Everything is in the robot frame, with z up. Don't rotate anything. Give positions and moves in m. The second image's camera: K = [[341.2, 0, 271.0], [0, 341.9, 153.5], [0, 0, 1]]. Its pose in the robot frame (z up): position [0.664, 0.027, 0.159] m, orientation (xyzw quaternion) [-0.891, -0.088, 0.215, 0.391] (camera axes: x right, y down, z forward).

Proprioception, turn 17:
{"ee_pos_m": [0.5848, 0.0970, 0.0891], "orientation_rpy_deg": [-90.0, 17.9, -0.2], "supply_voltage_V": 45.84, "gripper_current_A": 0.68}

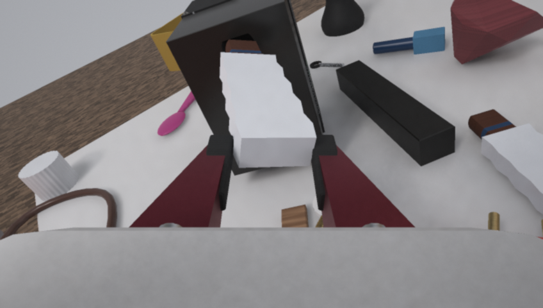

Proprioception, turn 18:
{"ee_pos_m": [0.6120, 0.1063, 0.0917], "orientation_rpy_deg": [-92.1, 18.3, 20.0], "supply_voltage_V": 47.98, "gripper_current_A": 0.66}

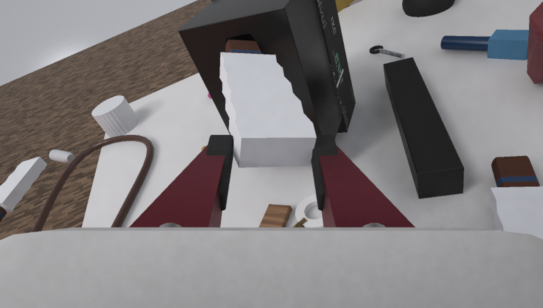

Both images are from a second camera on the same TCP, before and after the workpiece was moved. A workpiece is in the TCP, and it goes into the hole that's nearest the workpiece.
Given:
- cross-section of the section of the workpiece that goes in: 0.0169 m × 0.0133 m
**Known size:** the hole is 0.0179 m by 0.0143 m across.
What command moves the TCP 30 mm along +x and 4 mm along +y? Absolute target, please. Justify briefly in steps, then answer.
Now at [0.6120, 0.1063, 0.0917]
Move by [0.0300, 0.0040, 0.0000]
x: 0.6120 + 0.0300 = 0.6420
y: 0.1063 + 0.0040 = 0.1103
z: 0.0917 + 0.0000 = 0.0917
Final answer: [0.6420, 0.1103, 0.0917]
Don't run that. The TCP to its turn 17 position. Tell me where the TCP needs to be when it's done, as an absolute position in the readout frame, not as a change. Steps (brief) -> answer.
Now at [0.6120, 0.1063, 0.0917]
Move by [-0.0272, -0.0093, -0.0026]
x: 0.6120 - 0.0272 = 0.5848
y: 0.1063 - 0.0093 = 0.0970
z: 0.0917 - 0.0026 = 0.0891
Final answer: [0.5848, 0.0970, 0.0891]
